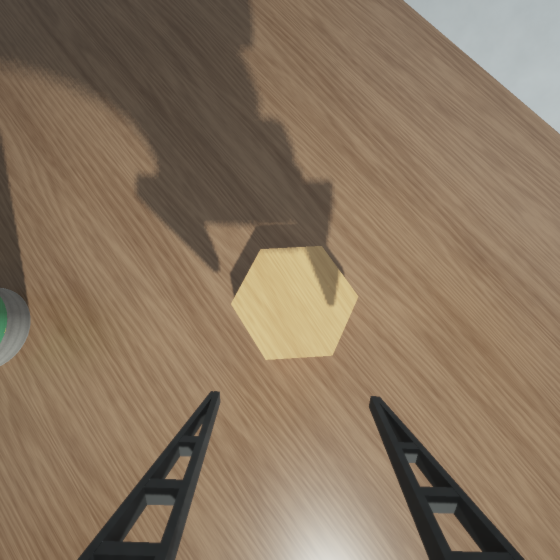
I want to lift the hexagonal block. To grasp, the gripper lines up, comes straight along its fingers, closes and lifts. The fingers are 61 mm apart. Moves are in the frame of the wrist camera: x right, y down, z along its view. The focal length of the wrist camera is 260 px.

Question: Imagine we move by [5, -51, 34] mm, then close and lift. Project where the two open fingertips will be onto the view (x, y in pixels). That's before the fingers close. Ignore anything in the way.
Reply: [244, 273] and [357, 277]

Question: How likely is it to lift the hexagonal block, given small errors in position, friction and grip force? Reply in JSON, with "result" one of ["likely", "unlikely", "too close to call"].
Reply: {"result": "unlikely"}
